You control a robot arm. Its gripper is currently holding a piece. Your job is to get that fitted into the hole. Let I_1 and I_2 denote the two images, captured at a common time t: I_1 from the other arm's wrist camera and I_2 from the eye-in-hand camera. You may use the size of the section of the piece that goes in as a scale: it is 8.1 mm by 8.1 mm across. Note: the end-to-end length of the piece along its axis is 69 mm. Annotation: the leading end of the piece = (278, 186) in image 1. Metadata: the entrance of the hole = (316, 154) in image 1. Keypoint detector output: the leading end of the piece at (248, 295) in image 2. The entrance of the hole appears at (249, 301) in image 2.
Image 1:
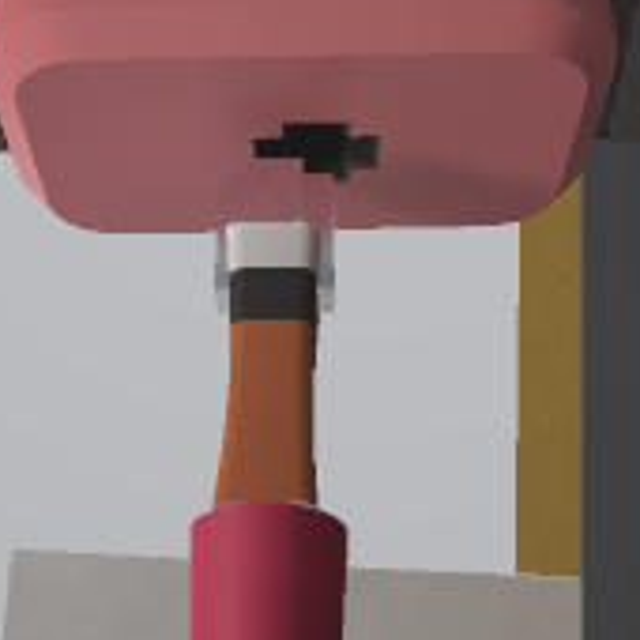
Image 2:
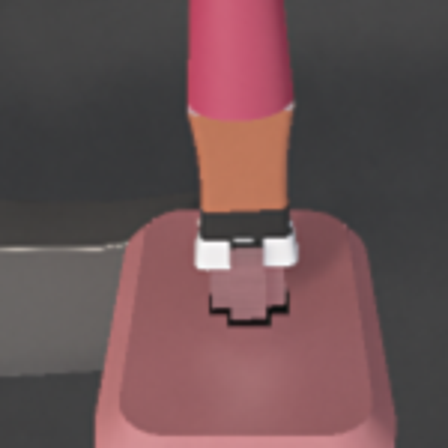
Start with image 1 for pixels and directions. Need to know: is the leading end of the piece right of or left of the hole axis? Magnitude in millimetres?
left, 2.8 mm

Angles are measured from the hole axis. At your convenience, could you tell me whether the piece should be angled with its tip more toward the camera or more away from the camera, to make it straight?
Toward

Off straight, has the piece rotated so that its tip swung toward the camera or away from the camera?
Away from the camera

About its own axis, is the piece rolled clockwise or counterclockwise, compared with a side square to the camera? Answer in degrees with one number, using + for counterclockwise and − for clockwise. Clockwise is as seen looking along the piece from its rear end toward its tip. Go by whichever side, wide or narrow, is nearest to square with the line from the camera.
3

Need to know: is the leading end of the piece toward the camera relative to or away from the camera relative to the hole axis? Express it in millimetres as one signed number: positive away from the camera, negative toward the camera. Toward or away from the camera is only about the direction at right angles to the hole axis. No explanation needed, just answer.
-0.2

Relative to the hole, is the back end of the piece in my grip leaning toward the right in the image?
No

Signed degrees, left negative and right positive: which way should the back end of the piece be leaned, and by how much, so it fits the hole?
+2°
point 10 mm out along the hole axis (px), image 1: (319, 281)
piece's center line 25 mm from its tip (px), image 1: (268, 545)
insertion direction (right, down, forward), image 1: [-0.03, -0.80, 0.60]
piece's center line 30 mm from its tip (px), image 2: (238, 49)
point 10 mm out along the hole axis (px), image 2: (250, 223)
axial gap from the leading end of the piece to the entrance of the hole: 2.7 mm
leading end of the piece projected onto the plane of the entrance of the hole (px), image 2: (247, 317)
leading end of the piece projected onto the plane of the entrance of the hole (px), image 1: (278, 153)
